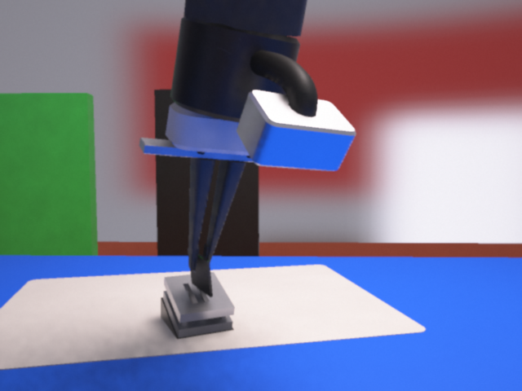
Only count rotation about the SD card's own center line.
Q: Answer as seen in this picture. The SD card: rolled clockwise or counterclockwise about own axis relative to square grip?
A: Counterclockwise

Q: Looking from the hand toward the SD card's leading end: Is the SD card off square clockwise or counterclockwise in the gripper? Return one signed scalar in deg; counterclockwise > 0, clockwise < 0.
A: 19

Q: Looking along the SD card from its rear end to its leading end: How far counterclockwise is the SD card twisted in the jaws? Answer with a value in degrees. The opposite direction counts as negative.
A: 19

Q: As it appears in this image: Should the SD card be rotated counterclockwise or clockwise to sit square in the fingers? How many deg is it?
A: Clockwise, 19 degrees

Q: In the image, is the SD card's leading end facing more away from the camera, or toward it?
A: Away
